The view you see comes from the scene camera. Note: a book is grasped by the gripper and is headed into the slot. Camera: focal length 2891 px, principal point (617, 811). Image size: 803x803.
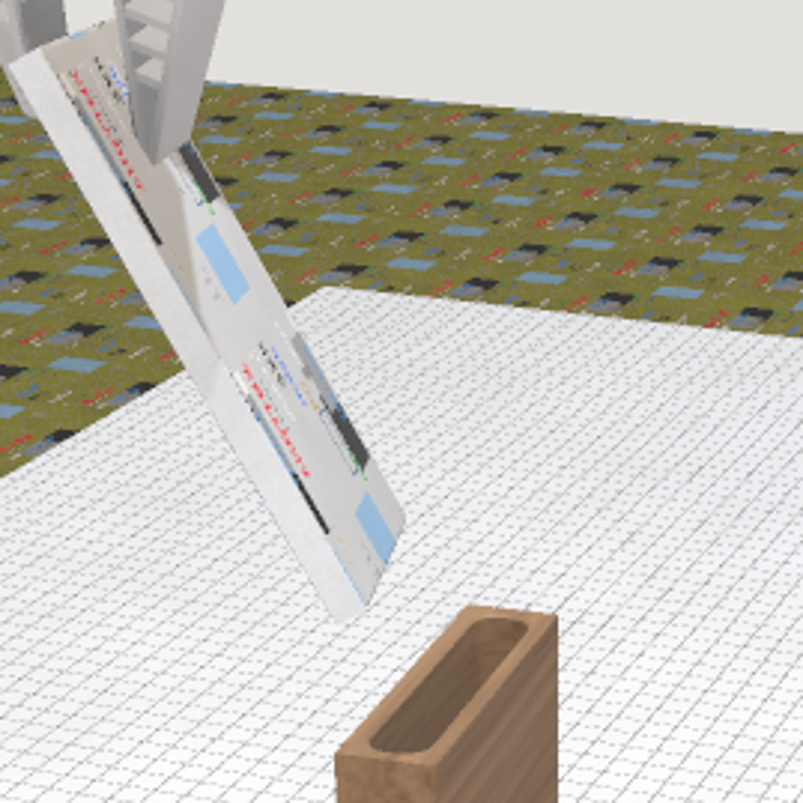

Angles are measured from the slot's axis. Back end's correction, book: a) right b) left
a
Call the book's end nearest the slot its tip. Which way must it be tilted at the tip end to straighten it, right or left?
left
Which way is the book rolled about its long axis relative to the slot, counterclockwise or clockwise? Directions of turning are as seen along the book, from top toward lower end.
counterclockwise
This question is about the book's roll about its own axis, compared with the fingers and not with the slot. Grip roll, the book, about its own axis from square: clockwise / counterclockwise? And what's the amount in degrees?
34° counterclockwise
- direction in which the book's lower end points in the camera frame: [0.47, 0.83, 0.28]
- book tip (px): (374, 569)
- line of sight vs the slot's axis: 67°
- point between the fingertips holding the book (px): (106, 126)
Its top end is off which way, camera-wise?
Away from the camera.
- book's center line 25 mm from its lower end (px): (317, 472)
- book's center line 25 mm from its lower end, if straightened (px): (371, 462)
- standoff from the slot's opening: 26.4 mm
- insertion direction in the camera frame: [-0.01, 0.90, 0.43]
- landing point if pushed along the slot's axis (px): (377, 679)
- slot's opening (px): (452, 679)
